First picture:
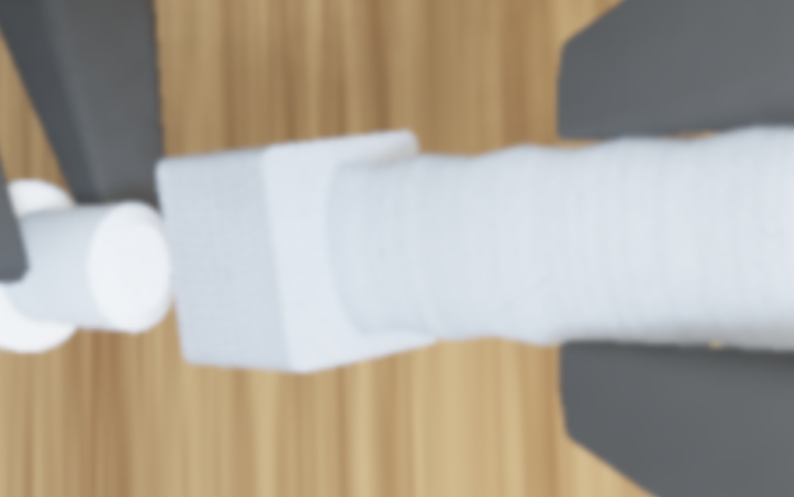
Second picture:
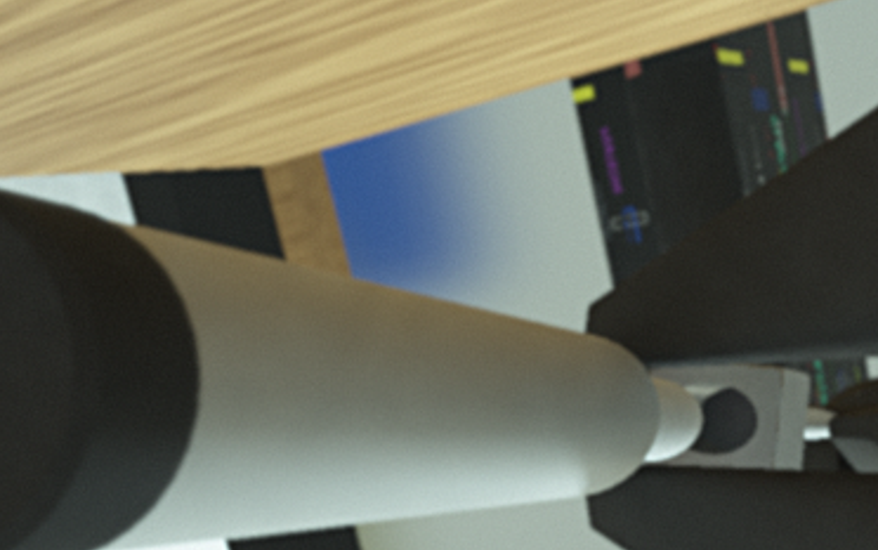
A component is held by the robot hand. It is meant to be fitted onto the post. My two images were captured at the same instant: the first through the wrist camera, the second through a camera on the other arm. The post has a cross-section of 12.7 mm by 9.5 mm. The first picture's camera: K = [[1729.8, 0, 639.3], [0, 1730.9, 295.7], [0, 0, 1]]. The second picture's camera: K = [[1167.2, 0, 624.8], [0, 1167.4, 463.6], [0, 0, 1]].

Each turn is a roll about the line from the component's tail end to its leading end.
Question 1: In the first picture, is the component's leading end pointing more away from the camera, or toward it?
Away
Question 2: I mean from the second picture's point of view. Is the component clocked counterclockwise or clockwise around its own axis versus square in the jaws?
Clockwise
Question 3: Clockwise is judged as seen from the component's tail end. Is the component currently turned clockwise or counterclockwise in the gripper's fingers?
Counterclockwise
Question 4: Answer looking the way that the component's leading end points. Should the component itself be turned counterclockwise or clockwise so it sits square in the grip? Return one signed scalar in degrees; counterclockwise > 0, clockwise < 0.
-8
